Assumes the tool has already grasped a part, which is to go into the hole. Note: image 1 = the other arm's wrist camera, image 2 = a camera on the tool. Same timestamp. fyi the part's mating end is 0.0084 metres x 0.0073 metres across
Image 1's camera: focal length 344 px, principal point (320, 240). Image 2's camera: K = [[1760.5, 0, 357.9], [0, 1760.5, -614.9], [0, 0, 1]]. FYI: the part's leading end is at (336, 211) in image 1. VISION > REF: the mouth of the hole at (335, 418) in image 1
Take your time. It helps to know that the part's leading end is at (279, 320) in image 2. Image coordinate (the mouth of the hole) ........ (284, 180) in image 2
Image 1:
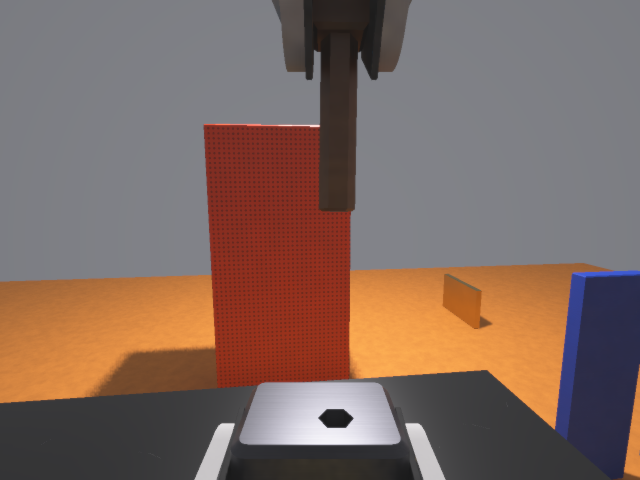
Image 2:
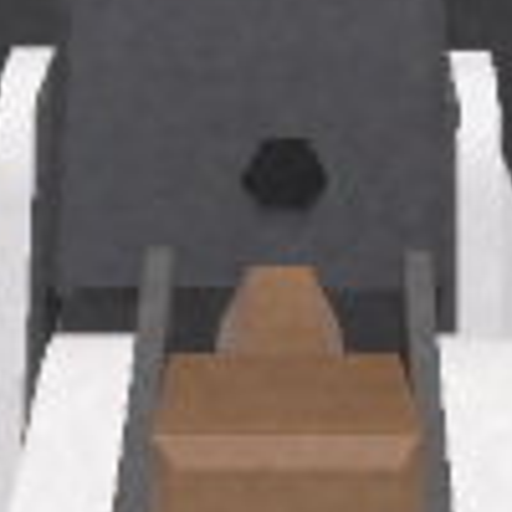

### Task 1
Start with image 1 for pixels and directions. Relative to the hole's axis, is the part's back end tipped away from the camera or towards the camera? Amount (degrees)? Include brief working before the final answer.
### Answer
If it were straight, the part would be seen about 90° from end-on
It's seen about 92° from end-on
Its back end leans 92 - 90 = 2° away from the camera, so its tip points towards the camera
=> 2° away

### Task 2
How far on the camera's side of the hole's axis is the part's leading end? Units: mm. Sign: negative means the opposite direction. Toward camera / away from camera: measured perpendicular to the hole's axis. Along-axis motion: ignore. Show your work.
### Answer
Tip at (336, 211), hole at (335, 418)
Gap along the axis ≈ 50.6 mm
Pushed straight in, it lands at (336, 421)
Its miss has a component of 3.8 px towards the camera
Scale that way ≈ 2.45 px/mm
Offset = 3.8 / 2.45 = 1.6 mm
=> 1.6

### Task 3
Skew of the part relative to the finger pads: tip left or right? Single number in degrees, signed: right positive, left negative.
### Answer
-1

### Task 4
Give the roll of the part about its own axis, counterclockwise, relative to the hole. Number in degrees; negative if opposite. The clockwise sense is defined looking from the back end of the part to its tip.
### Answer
0
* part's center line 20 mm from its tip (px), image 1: (338, 123)
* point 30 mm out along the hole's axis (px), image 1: (336, 297)
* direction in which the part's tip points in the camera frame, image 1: [-0.01, 1.00, 0.05]
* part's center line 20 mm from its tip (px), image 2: (280, 389)
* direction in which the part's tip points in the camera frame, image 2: [-0.05, 0.30, 0.95]
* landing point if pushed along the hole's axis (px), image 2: (284, 198)

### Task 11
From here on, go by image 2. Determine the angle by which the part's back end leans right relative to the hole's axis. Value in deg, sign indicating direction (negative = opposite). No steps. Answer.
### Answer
1
